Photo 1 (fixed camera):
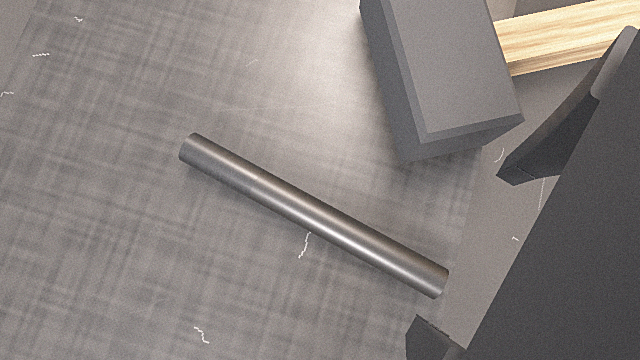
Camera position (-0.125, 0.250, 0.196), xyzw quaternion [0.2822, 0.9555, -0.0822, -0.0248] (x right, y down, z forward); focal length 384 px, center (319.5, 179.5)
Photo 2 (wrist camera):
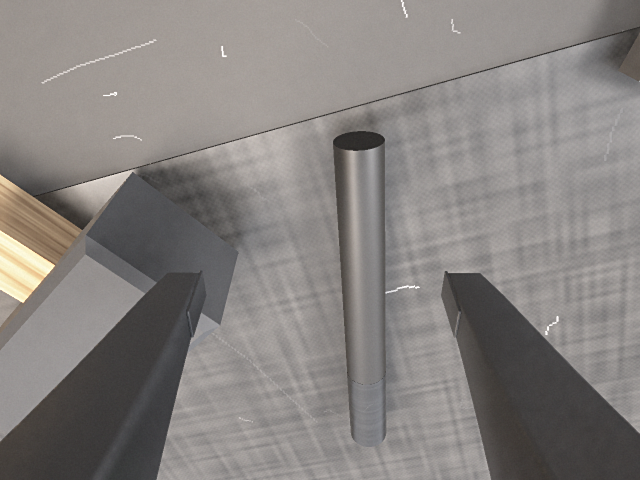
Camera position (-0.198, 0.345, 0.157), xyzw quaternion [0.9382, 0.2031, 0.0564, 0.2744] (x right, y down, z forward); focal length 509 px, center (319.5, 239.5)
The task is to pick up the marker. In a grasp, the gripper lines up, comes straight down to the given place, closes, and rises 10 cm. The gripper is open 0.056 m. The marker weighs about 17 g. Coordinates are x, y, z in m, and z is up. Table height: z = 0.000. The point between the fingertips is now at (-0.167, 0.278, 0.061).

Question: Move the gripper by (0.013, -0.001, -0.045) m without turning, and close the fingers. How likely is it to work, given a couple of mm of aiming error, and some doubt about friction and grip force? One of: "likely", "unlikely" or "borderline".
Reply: unlikely

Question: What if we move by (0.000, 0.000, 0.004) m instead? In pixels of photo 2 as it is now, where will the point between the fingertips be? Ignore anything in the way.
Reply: (322, 293)

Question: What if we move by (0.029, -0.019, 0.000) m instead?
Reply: (393, 370)
